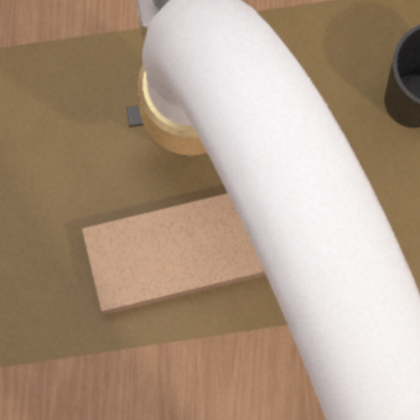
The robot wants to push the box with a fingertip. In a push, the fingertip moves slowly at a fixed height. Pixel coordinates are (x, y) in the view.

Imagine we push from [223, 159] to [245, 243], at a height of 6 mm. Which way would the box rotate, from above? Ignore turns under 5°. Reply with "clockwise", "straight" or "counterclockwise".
clockwise
